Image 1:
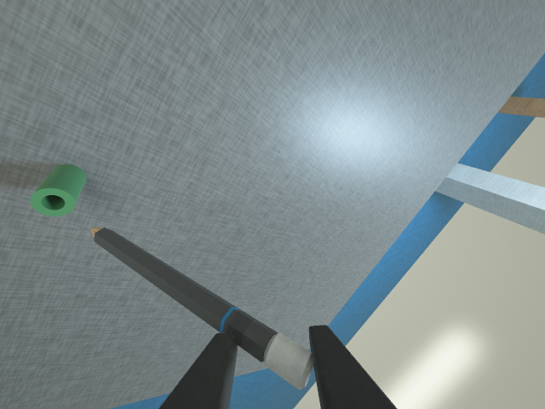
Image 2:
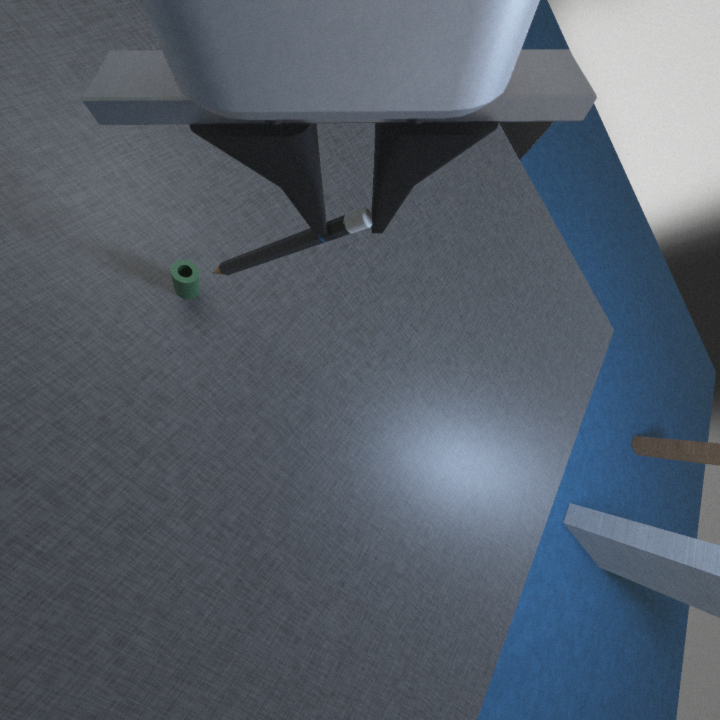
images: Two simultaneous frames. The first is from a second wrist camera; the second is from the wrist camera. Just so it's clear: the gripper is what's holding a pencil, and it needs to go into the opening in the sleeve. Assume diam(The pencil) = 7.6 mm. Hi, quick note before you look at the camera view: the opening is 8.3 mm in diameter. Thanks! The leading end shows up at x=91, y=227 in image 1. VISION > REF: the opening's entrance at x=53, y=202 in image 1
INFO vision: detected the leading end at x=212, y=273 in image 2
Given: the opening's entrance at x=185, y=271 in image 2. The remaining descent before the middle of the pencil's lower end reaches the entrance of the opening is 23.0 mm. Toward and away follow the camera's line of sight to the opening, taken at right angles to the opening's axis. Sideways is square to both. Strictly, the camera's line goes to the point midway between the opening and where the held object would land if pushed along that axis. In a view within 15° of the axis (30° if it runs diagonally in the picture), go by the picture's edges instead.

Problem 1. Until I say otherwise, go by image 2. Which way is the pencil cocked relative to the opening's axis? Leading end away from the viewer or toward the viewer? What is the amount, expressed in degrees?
Away, 3°

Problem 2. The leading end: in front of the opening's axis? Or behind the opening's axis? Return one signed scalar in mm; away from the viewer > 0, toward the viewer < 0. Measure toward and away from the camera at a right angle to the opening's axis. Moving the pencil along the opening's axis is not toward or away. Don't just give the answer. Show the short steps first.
Image 2: leading end at x=212, y=273, opening at x=185, y=271
Image 1: leading end at x=91, y=227, opening at x=53, y=202
Let g be the gap along the axis, d the offset away from image 2's camera, and s the offset to the right in image 2
s ≈ 14.9 mm
In image 2 it looks -0.2 mm out along the axis: 0.36 g + 0.93 d - 0.09 s = -0.2
In image 1 it looks 5.8 mm out along the axis: 0.5 g - 0.55 d - 0.67 s = 5.8
Solving: g = 23.1 mm, d = -7.7 mm
So: -7.7

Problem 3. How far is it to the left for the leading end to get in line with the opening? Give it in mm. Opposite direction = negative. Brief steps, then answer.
Leading end at x=212, y=273, opening at x=185, y=271
Gap along the axis ≈ 23.0 mm
Pushed straight in, it lands at x=211, y=286
Its miss has a component of 26.5 px to the right
Scale that way ≈ 1.78 px/mm
Offset = 26.5 / 1.78 = 14.9 mm
So: 14.9

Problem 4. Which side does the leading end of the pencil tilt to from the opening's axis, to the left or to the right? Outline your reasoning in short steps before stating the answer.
Leading end at x=212, y=273
50 mm back along its center line: x=271, y=251
If it were straight, that would be at x=217, y=230
The difference has a component of 56.2 px to the right
At about 2.3 px/mm, that's 56.2 / 2.3 = 24.4 mm
Its tail end leans asin(24.4 / 50) = 29° that way, so its leading end points to the left
So: Left
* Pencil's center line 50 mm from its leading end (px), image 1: x=158, y=272
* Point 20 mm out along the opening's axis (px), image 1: x=40, y=224
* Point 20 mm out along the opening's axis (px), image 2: x=183, y=258
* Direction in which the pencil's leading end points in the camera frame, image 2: [-0.85, 0.06, 0.52]
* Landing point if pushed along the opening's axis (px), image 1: x=97, y=204

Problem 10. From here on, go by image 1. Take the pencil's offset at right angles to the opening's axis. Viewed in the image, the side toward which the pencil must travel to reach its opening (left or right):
Left

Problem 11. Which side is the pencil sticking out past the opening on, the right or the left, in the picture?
right
